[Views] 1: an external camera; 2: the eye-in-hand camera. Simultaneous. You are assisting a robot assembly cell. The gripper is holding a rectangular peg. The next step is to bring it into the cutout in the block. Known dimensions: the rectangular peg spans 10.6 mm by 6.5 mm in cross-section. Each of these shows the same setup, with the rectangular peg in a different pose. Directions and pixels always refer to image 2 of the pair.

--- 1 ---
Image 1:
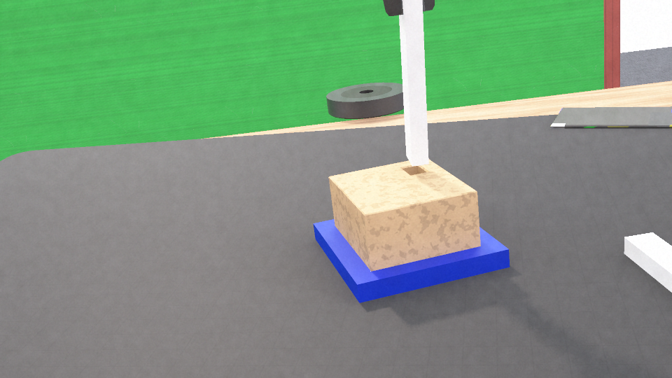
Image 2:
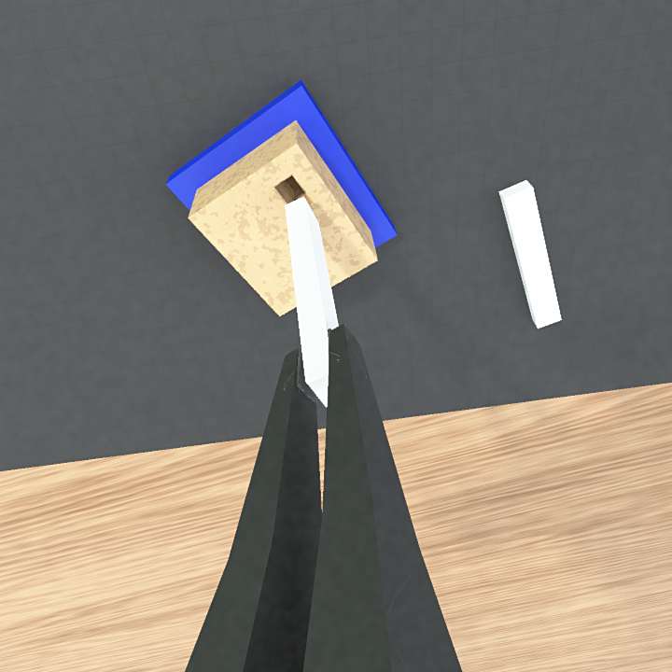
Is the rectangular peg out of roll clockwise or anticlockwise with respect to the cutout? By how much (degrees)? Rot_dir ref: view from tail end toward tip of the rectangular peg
9 deg clockwise

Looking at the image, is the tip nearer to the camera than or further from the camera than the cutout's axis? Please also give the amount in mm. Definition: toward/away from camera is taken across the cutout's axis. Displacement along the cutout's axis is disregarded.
4 mm further

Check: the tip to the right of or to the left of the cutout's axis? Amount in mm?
2 mm right

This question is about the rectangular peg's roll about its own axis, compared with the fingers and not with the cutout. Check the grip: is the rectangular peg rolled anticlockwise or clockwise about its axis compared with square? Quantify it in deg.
9 deg clockwise

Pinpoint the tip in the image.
[302, 214]

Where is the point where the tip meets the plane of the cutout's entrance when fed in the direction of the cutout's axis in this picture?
[301, 206]

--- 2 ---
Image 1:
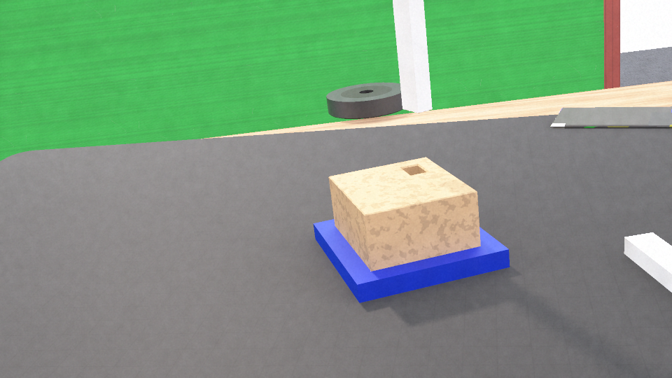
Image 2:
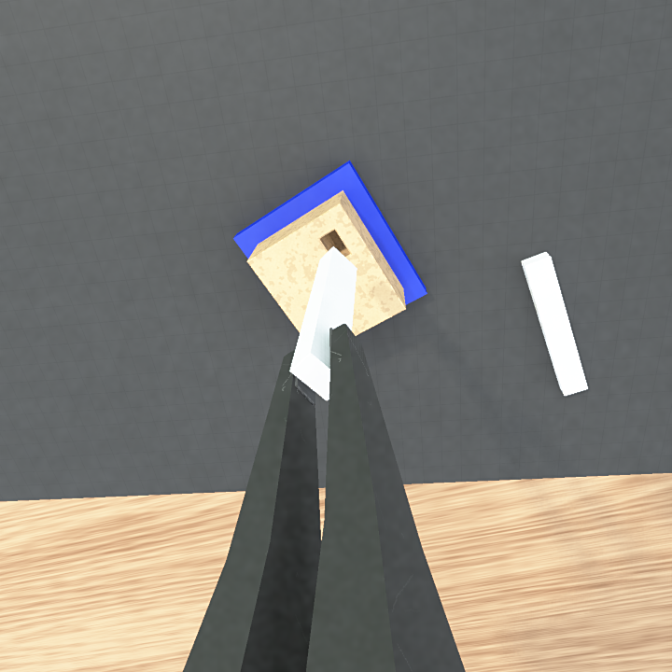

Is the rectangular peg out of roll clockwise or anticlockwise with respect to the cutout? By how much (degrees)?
14 deg anticlockwise

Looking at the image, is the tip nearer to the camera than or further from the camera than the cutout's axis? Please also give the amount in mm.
2 mm nearer

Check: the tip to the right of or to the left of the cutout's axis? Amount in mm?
2 mm right

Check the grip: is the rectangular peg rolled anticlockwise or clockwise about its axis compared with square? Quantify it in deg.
14 deg anticlockwise

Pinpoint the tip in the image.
[338, 263]

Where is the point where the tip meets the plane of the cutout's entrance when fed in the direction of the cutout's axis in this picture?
[342, 241]

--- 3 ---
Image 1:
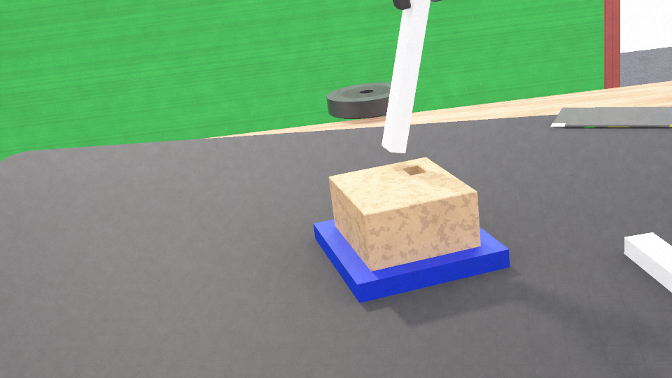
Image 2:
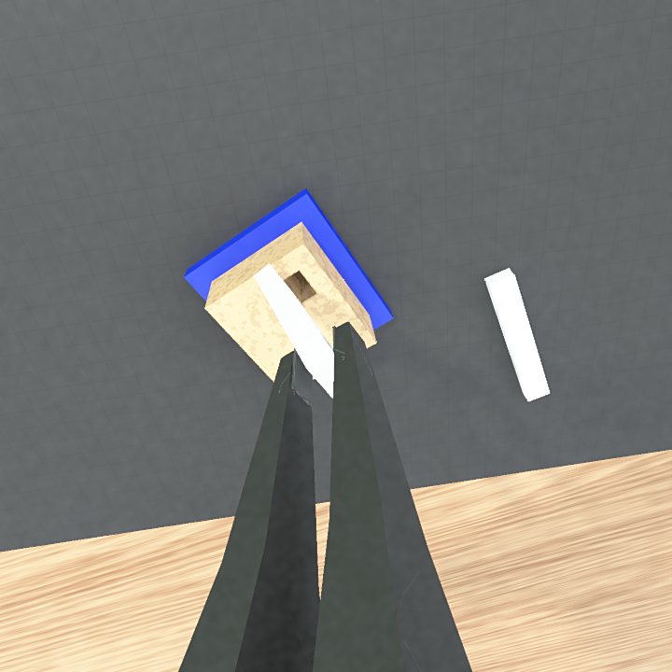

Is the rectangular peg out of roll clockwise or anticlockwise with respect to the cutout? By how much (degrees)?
0 deg

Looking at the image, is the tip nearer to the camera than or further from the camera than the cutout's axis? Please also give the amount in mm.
6 mm nearer

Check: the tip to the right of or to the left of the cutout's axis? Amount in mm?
10 mm left

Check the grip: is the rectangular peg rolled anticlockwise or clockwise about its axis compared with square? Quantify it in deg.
0 deg

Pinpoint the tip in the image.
[271, 281]

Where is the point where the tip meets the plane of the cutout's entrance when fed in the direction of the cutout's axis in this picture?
[271, 273]

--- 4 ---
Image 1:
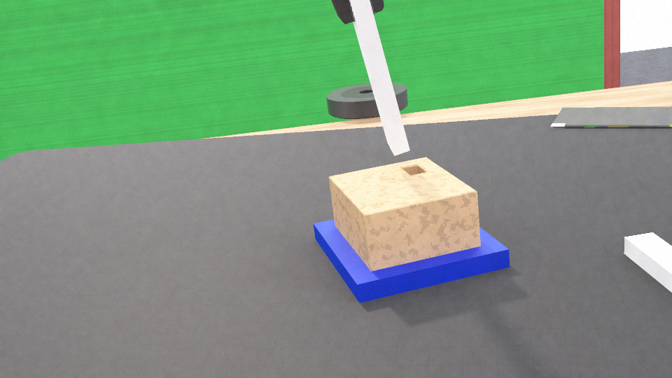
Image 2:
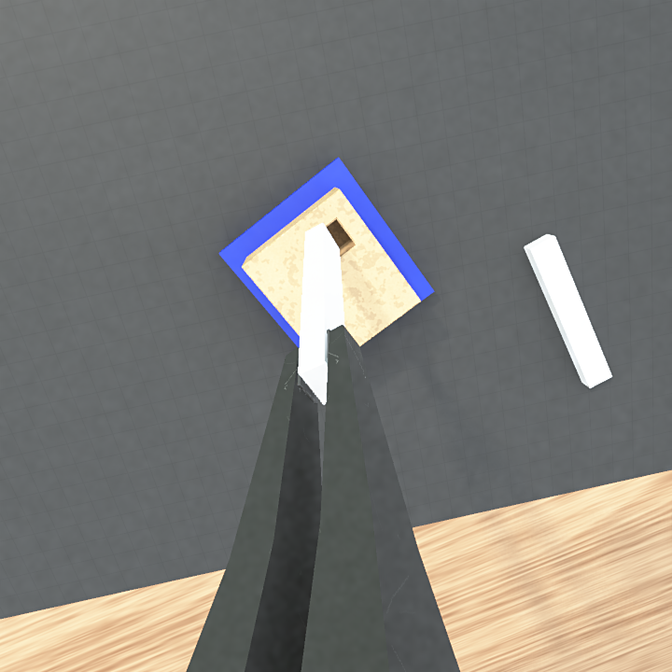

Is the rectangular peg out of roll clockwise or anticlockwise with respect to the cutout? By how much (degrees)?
7 deg clockwise

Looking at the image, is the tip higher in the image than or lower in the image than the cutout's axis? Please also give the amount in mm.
1 mm higher

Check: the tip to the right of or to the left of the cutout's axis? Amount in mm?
6 mm left

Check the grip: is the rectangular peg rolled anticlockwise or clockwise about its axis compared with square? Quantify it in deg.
4 deg clockwise

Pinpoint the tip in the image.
[322, 240]

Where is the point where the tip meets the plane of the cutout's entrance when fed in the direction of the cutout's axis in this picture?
[321, 236]

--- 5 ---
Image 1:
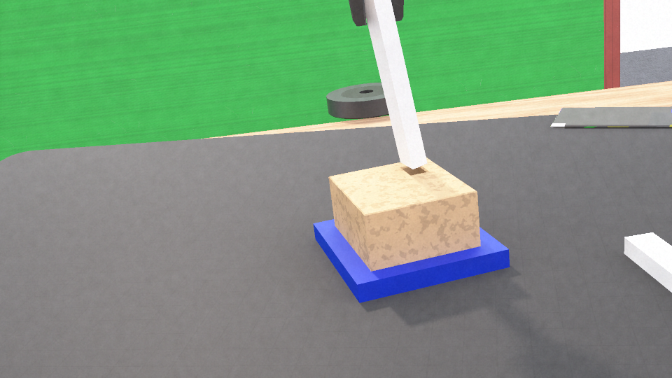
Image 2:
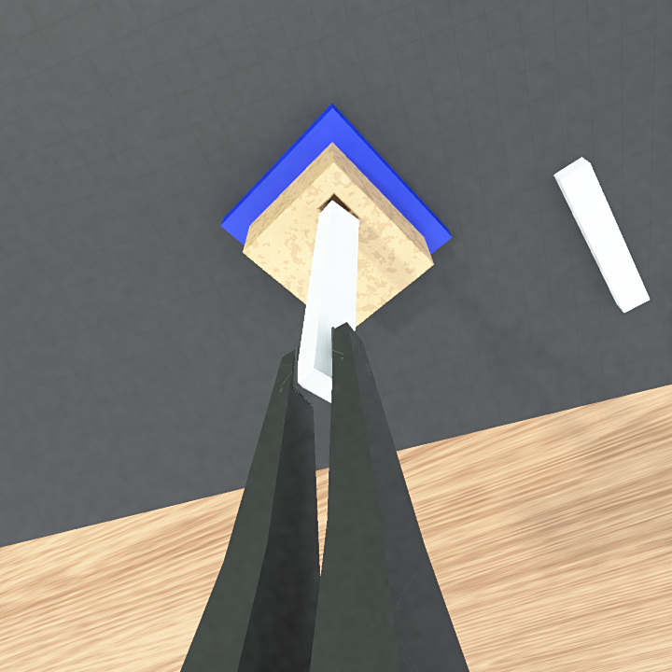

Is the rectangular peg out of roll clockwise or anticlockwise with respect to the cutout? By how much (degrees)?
7 deg anticlockwise

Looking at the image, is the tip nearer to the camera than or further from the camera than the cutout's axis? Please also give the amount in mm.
0 mm

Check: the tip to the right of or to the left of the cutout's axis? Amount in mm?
0 mm

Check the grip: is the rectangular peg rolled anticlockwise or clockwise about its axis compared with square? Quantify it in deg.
19 deg anticlockwise

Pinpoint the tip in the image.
[339, 217]

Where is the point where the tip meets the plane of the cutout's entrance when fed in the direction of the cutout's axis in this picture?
[338, 213]
